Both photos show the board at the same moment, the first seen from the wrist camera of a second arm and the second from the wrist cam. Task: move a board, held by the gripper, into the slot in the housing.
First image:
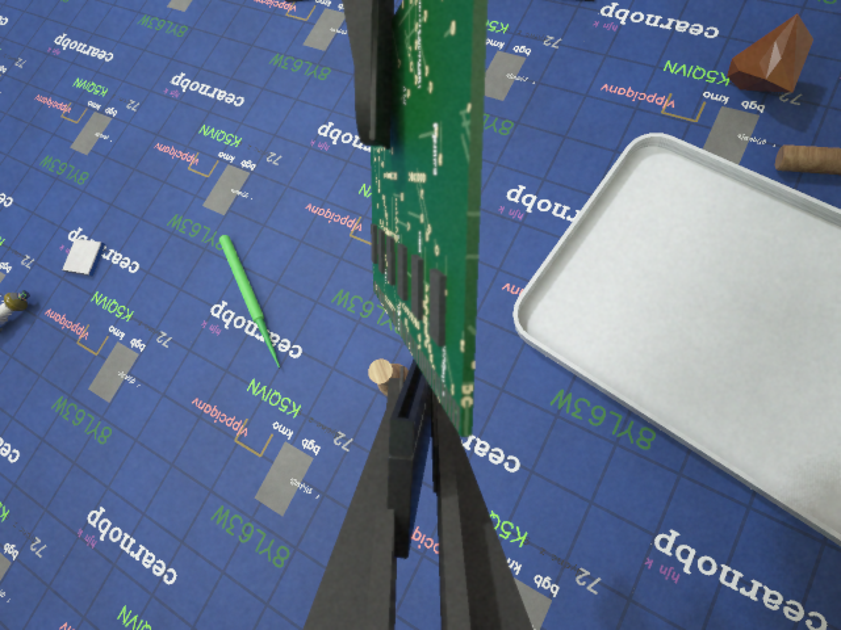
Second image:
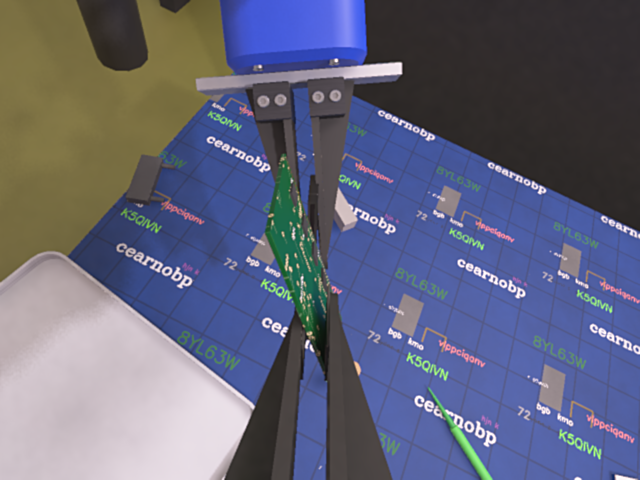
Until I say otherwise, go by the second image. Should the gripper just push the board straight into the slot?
Not yet. Tilt the board's tail end 3° to the far side, pivoting on its leading end. Roll it 18° clockwise, as seen from its tail end. Move the board 0.14 cm left and 3.05 cm to the far side. Then guide it straight in.
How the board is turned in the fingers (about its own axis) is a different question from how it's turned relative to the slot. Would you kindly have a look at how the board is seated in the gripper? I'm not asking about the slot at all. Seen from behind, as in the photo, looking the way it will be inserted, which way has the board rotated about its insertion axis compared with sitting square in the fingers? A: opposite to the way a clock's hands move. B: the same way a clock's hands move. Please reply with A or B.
A
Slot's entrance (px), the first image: [424, 352]
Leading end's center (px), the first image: [404, 336]
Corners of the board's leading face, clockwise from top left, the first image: [374, 292], [379, 292], [467, 429], [456, 430]
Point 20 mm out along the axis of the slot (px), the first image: [427, 280]
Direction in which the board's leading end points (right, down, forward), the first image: [-0.01, 0.96, 0.27]
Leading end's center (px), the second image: [315, 245]
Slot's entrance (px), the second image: [310, 279]
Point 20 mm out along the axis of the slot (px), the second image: [308, 306]
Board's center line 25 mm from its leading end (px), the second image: [315, 278]
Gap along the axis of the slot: 1.22 cm
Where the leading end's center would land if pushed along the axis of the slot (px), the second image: [316, 230]
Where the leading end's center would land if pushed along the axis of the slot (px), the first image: [402, 390]
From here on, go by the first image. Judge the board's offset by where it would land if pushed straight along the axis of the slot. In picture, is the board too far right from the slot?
No
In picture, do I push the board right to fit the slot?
Yes
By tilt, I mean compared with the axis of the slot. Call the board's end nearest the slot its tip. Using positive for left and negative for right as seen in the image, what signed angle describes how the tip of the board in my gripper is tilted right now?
-2°
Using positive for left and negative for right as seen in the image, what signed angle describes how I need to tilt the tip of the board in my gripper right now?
2°
